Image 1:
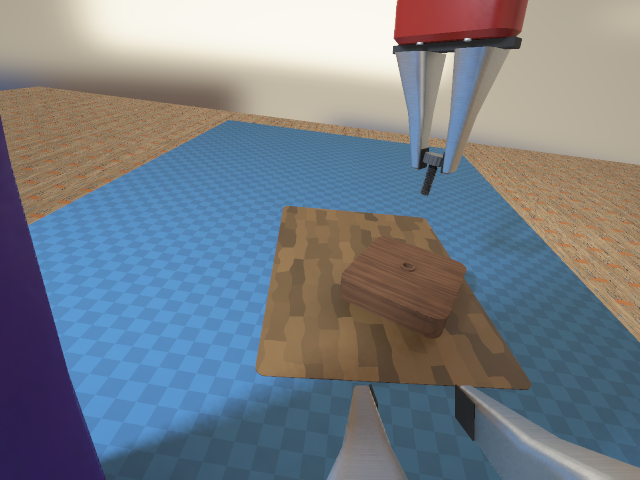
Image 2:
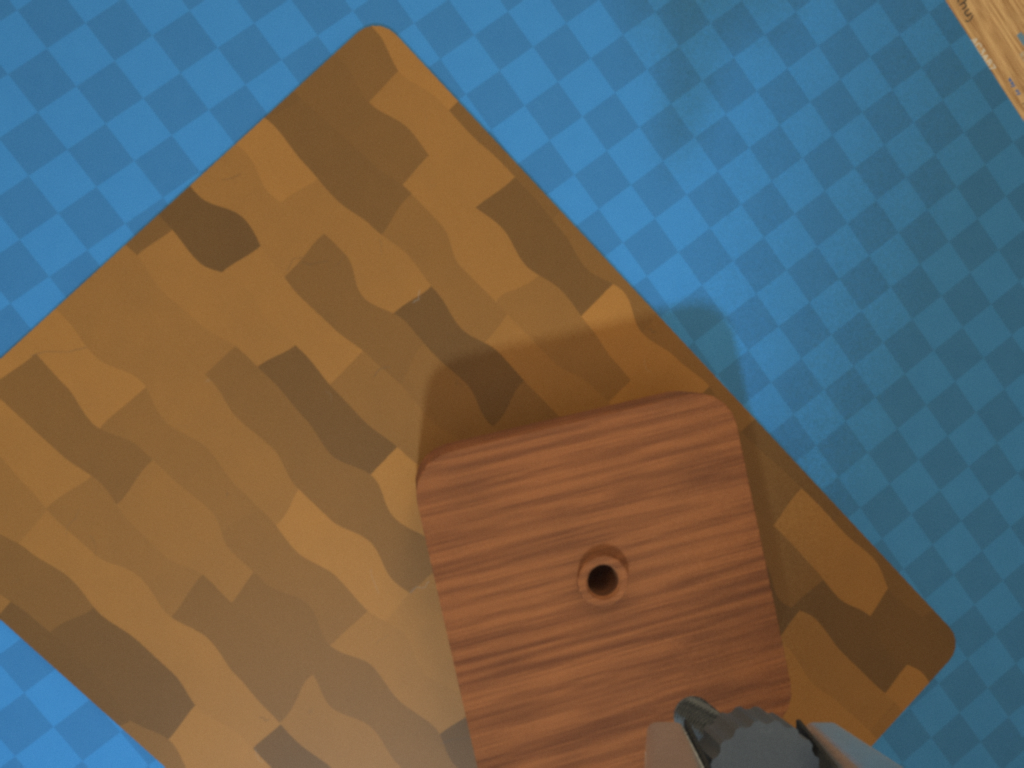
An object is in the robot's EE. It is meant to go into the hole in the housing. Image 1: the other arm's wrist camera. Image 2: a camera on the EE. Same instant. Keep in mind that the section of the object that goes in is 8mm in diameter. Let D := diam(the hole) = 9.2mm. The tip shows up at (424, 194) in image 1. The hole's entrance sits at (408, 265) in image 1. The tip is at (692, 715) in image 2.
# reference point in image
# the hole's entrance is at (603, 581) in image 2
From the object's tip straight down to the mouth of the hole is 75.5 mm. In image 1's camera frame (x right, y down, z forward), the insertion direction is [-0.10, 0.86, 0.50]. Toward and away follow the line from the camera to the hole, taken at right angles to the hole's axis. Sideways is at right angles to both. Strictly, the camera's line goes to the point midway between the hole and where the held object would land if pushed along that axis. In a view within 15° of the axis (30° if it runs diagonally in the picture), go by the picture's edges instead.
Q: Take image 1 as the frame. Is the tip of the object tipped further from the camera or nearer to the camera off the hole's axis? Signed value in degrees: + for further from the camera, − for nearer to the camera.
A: -6
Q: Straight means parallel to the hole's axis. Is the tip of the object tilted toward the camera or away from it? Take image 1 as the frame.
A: toward
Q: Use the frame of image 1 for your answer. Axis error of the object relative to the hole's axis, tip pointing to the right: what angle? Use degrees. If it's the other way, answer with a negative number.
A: -3
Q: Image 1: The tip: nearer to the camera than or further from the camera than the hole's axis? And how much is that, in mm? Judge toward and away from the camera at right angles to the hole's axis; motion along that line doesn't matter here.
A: 5.8 mm nearer
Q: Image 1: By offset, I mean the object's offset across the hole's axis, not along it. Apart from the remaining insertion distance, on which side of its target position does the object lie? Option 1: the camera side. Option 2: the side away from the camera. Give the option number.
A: 1
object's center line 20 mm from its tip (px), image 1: (431, 171)
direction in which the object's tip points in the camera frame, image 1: [-0.18, 0.89, 0.42]
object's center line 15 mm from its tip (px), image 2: (720, 742)
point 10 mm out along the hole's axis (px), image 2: (612, 590)
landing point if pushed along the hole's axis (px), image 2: (601, 603)
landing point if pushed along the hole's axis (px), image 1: (404, 267)
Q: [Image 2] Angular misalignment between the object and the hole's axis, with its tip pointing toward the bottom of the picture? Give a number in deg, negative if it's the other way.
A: +6
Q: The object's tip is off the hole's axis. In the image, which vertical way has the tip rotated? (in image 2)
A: Down
